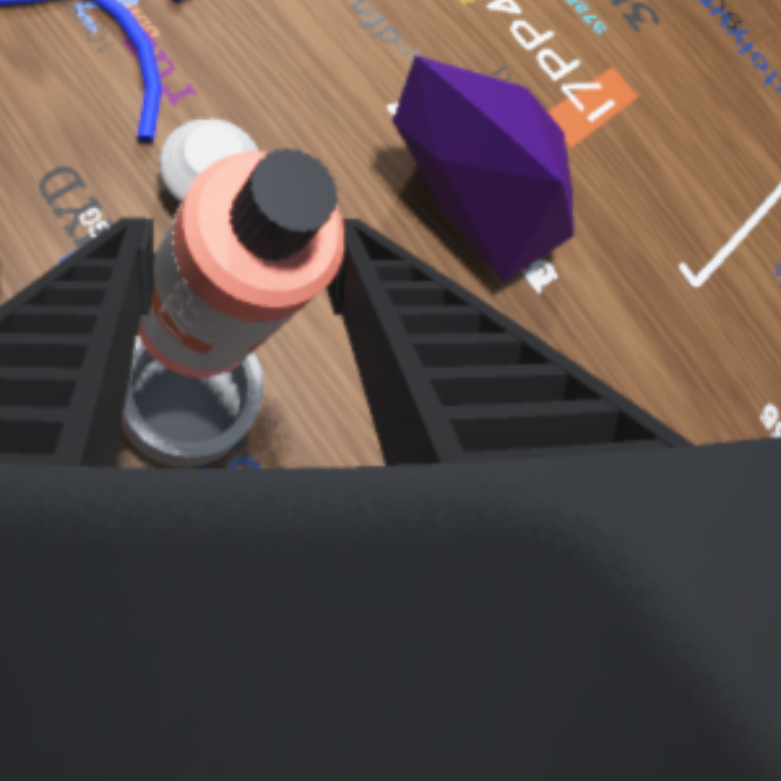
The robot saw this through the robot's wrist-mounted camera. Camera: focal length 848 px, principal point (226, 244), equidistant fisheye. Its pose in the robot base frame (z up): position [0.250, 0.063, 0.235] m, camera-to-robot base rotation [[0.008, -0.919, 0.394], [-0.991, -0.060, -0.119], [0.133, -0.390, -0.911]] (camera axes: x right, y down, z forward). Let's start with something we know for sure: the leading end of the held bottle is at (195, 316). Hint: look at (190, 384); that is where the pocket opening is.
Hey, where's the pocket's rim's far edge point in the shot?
(208, 331)
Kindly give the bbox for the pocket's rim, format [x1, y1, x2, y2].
[131, 328, 248, 441]
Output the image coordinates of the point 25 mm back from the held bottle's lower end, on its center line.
(226, 276)
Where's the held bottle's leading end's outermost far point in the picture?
(211, 269)
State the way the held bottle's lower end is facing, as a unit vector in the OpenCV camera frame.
[-0.27, 0.38, 0.88]
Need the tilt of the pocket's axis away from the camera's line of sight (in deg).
15
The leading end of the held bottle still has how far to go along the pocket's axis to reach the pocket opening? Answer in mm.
Can't tell exactly from nearly end-on: about 32 to 55 mm. A look from the side would help.
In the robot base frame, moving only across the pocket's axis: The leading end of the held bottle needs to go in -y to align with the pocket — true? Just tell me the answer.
Yes
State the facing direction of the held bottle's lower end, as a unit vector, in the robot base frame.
[-0.01, 0.14, -0.99]
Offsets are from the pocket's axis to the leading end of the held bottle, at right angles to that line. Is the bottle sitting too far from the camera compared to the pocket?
Yes
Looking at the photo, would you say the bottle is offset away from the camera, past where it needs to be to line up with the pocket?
Yes
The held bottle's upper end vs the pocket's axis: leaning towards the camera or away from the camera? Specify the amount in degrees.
3° away
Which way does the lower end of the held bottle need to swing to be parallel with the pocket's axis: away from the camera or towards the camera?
Away
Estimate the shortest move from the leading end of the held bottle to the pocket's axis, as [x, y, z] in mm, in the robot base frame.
[-4.6, -3.1, 0.0]
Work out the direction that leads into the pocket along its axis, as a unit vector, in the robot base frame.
[0.00, 0.00, -1.00]
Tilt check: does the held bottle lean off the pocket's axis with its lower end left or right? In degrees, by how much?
8° left
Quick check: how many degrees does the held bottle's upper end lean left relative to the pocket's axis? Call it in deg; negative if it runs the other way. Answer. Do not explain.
-8
